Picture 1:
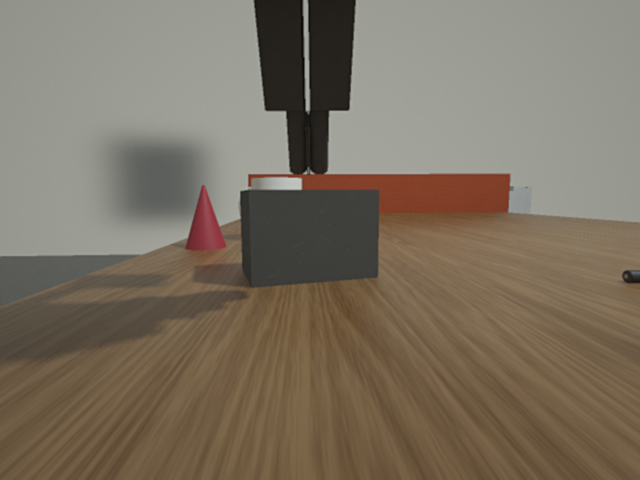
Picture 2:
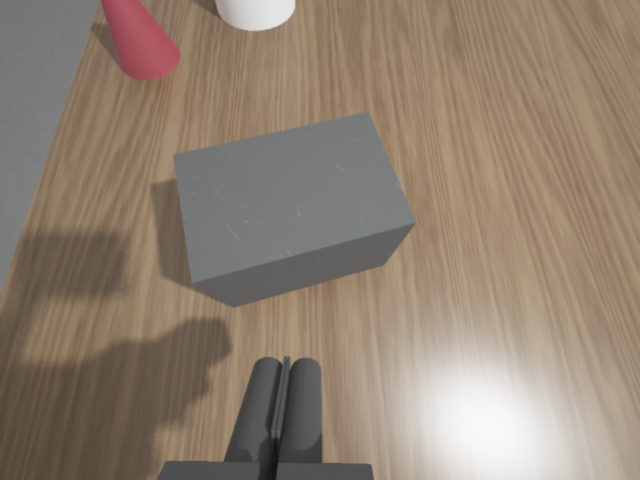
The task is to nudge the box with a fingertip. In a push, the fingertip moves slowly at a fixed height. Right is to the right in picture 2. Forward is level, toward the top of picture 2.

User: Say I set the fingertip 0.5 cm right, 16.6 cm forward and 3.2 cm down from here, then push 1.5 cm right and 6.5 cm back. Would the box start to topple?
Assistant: No.
